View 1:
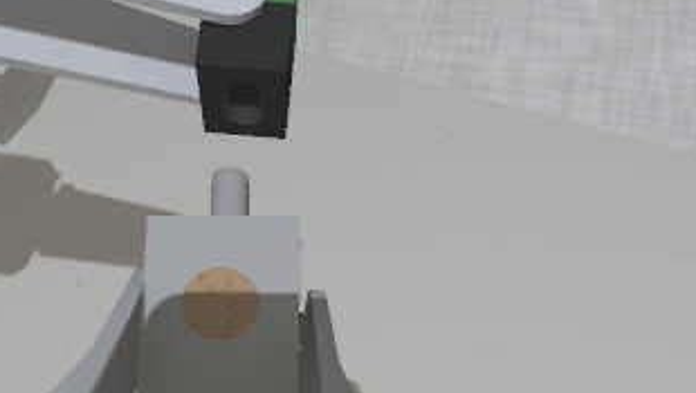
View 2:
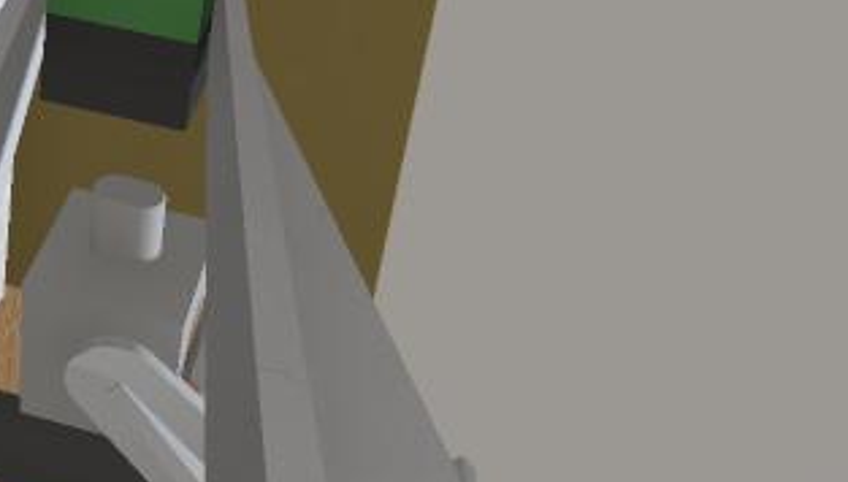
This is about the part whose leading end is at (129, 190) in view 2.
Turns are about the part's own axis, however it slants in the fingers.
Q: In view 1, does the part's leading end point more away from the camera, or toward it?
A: Away

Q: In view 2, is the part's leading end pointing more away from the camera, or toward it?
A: Toward

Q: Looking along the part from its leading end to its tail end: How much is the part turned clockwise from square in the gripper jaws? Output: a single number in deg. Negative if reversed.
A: 6

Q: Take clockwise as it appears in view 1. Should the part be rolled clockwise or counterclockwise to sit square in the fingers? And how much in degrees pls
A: Clockwise, 6 deg
